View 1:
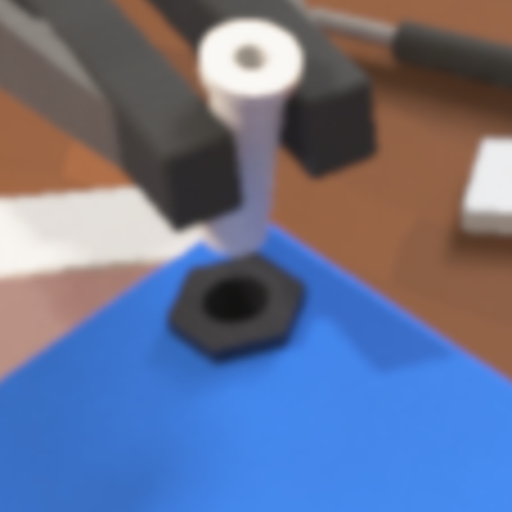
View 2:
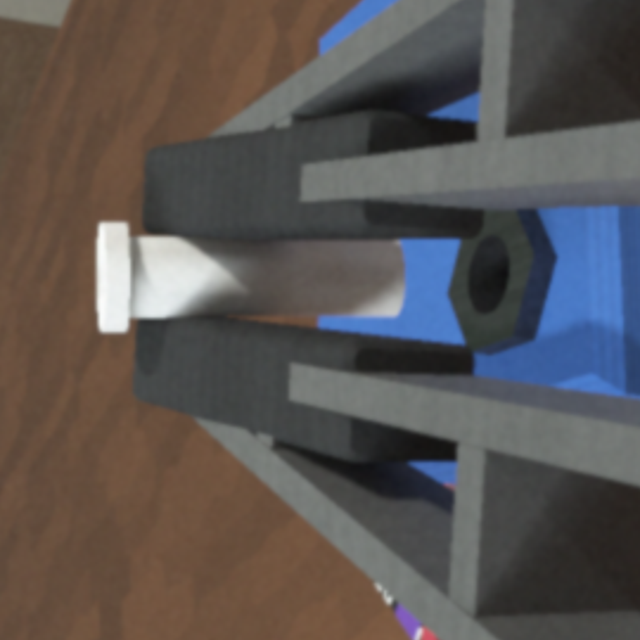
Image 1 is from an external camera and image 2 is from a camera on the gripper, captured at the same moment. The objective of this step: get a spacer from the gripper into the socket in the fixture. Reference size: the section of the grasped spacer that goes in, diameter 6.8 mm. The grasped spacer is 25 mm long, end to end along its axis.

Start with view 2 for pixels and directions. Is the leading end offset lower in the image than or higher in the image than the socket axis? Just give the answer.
Lower
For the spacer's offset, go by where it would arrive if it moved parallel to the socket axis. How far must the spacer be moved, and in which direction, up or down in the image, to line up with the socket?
1.2 mm up
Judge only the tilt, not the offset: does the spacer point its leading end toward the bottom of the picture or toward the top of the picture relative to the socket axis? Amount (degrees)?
7° up
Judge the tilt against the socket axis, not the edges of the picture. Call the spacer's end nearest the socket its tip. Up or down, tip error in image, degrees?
Up 7°
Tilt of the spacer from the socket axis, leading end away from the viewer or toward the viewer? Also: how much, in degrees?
11° toward
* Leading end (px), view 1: (233, 229)
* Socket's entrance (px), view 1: (235, 299)
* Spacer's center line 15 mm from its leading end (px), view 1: (243, 129)
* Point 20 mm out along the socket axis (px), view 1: (209, 154)
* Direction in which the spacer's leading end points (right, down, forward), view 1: [-0.17, 0.67, 0.72]
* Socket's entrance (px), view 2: (488, 274)
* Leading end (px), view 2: (394, 276)
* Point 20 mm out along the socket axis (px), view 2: (278, 248)
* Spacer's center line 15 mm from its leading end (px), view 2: (221, 276)
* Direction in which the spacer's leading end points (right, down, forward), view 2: [0.99, 0.00, 0.11]
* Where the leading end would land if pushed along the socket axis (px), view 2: (487, 288)
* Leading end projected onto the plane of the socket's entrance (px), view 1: (245, 293)
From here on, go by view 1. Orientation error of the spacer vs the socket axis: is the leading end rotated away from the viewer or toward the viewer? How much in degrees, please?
8° away
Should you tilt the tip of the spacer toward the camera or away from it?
toward
